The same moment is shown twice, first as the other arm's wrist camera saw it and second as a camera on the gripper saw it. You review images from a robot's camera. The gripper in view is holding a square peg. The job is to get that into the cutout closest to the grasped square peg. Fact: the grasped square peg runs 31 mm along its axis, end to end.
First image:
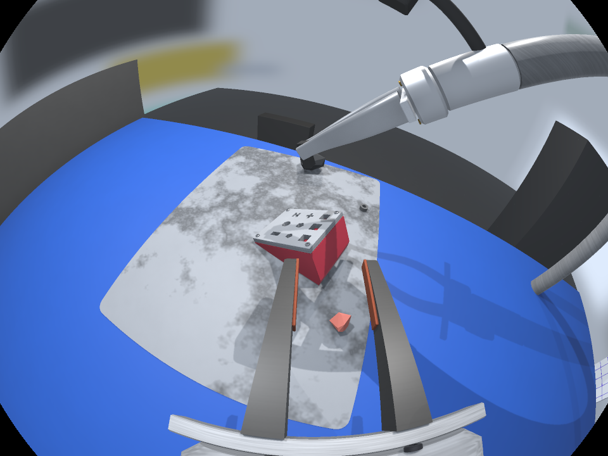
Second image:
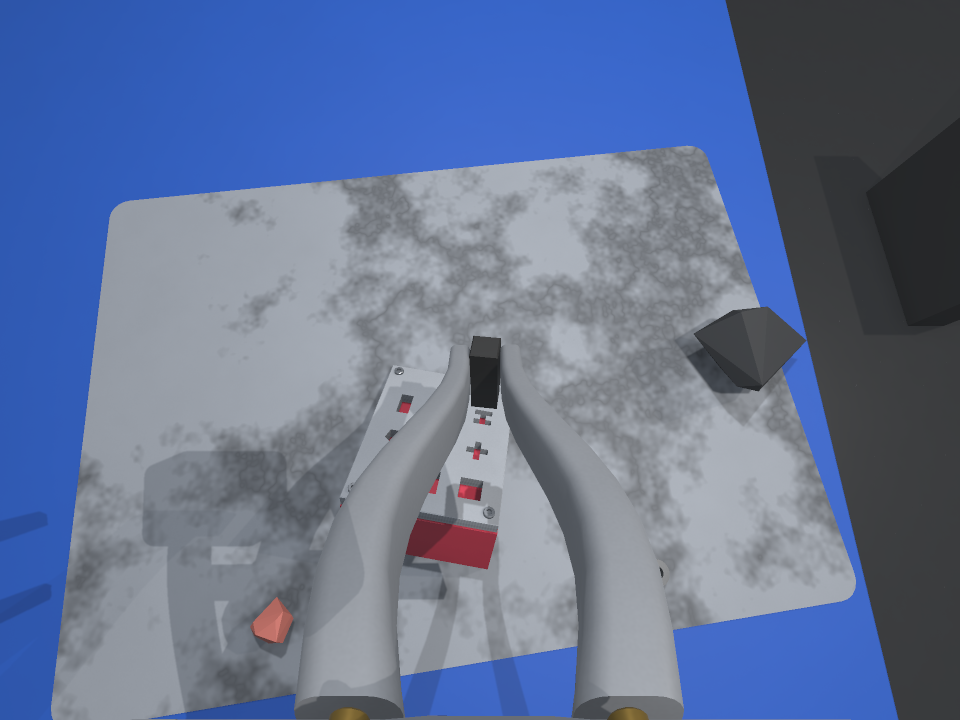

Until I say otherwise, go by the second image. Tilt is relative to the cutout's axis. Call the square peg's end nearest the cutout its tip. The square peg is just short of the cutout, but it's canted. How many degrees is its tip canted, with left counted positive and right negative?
-6°
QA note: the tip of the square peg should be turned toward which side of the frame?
Left
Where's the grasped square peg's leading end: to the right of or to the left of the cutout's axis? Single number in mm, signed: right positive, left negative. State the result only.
0
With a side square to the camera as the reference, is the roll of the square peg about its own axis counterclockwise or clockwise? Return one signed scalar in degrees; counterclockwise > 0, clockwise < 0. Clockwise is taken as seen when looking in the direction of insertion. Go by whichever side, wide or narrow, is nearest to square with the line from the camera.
-8
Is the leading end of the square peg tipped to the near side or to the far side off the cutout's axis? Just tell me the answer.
far side
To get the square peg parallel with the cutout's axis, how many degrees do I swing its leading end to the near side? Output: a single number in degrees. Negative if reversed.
5
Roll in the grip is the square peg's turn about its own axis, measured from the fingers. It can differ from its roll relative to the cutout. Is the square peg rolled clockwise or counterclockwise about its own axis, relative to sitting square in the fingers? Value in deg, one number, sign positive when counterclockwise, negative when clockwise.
-8
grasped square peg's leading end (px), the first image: (309, 166)
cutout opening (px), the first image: (324, 216)
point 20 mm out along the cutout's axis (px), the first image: (320, 203)
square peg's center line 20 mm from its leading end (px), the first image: (305, 150)
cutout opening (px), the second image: (470, 488)
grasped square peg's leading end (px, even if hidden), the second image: (485, 398)
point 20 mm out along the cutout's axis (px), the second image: (474, 466)
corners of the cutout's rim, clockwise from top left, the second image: (461, 477), (483, 481), (480, 501), (457, 496)
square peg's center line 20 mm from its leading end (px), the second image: (485, 365)
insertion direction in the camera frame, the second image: [-0.10, 0.73, 0.68]
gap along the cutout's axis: 69 mm
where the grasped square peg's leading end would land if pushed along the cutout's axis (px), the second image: (470, 488)
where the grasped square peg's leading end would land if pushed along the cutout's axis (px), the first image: (324, 216)
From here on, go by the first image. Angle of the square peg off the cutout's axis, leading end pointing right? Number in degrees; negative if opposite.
0
